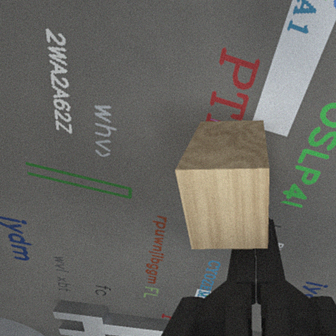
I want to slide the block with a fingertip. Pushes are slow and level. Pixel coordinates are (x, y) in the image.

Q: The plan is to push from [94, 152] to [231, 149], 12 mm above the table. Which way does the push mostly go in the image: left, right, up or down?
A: right

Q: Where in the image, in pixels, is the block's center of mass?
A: [230, 178]

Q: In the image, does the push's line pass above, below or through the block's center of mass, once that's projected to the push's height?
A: Above it

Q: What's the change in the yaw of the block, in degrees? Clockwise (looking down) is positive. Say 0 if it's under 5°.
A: 32
